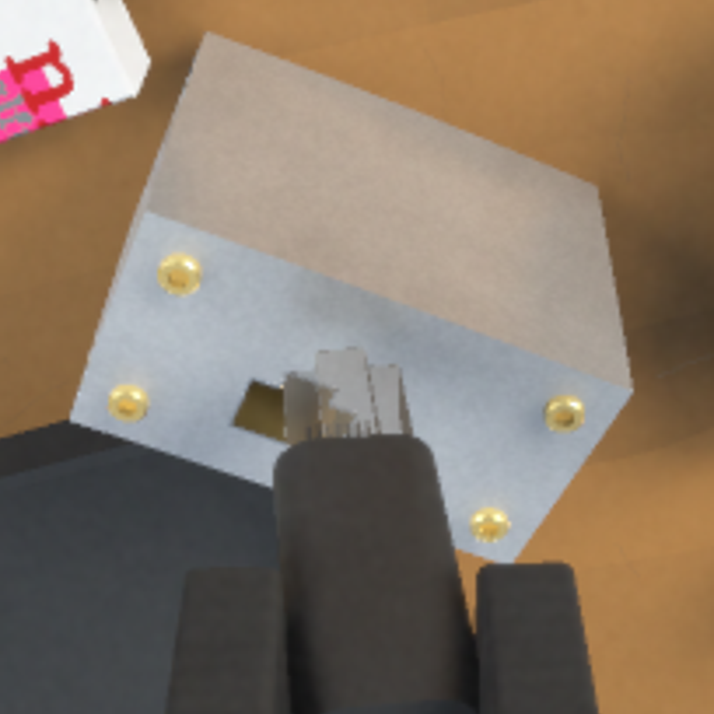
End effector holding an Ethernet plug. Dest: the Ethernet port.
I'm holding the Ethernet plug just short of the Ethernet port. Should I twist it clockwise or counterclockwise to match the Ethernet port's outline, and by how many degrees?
Clockwise, 24 degrees.
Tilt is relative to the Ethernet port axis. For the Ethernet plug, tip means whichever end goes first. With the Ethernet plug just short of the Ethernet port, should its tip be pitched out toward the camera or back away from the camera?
Out toward the camera
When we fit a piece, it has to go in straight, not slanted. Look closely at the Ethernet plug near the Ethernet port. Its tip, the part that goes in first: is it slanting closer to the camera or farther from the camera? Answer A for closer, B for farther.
B
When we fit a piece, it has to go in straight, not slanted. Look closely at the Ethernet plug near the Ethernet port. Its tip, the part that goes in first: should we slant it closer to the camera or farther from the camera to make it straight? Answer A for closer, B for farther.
A
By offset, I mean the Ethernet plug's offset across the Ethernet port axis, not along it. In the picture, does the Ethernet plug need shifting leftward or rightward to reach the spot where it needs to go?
It needs shifting leftward.
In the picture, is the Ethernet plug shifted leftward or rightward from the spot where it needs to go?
It's shifted rightward.
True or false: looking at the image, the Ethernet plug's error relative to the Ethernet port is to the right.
True
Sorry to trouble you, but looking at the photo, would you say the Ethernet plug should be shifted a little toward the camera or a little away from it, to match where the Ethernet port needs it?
away
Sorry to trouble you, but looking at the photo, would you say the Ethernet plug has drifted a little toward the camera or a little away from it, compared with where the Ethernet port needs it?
toward
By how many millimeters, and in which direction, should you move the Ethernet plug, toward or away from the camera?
10 mm away from the camera
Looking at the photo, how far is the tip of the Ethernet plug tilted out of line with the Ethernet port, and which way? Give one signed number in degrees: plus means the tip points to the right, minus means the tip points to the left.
-7°
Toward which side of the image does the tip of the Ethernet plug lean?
Left
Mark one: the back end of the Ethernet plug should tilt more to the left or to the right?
left
